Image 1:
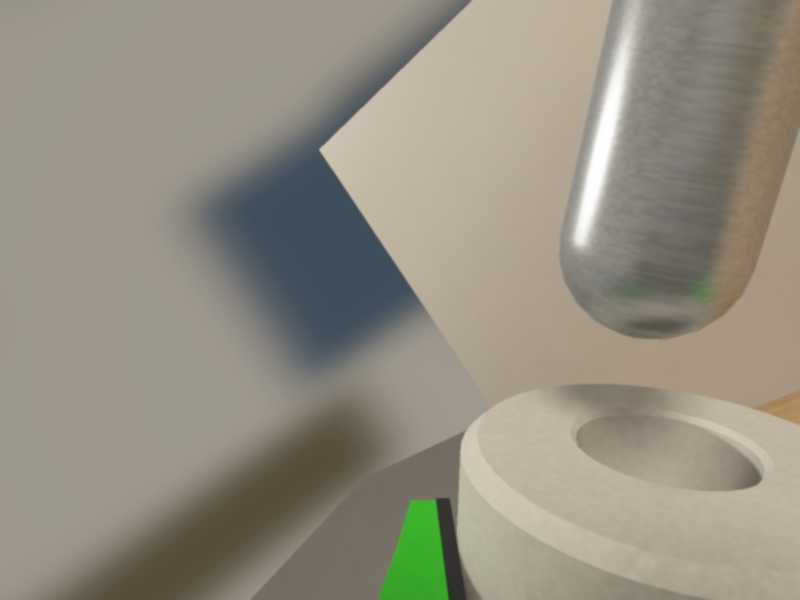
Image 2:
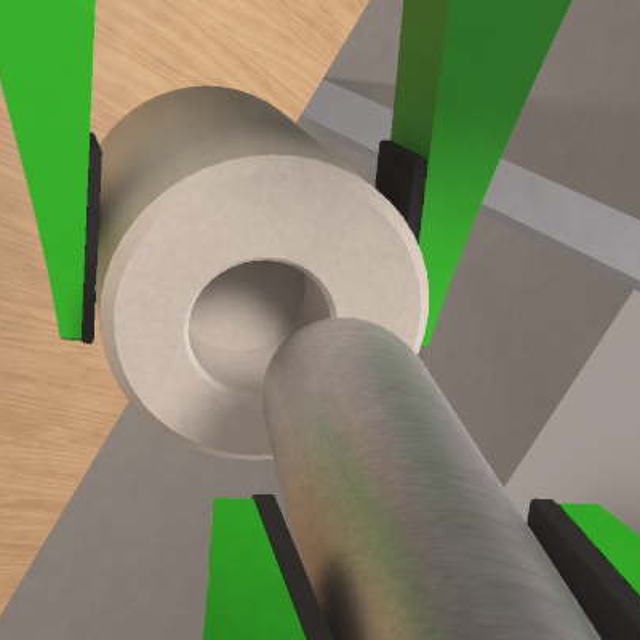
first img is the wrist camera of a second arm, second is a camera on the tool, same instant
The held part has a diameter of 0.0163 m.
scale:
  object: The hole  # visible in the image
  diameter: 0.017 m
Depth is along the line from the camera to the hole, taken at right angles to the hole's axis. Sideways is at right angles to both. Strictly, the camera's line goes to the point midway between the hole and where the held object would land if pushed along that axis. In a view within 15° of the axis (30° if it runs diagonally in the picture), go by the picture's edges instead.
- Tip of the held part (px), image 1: x=630, y=332
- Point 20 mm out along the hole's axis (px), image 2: x=306, y=414

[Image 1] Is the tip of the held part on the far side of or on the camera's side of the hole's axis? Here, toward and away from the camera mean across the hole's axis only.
Camera's side
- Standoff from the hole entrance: 11.5 mm

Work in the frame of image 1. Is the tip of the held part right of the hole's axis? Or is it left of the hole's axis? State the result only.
Left

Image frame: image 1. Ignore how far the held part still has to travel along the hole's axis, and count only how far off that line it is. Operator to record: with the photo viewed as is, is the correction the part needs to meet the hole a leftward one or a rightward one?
Rightward
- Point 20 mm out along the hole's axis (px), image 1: x=690, y=241
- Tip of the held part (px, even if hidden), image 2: x=332, y=367
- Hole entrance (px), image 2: x=260, y=329
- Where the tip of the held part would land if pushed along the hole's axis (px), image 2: x=304, y=323
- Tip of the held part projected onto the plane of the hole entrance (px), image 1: x=618, y=446
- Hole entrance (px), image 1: x=665, y=443

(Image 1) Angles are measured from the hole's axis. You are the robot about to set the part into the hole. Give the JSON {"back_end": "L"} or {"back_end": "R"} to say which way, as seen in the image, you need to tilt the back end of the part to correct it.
{"back_end": "L"}

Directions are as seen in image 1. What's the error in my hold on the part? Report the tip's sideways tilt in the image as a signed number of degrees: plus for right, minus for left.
-8.1°
